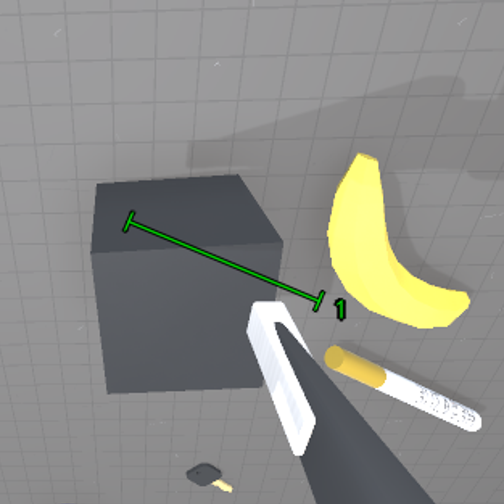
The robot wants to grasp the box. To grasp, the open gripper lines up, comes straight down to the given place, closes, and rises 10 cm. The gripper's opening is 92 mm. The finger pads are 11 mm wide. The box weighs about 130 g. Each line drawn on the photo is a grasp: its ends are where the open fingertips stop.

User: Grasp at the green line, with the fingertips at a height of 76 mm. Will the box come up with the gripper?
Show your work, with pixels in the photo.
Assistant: Open fingertips: (128, 221) and (318, 301)
Way in: clear.
Between the pads: nothing. They close 6 mm short of it.
Answer: No.
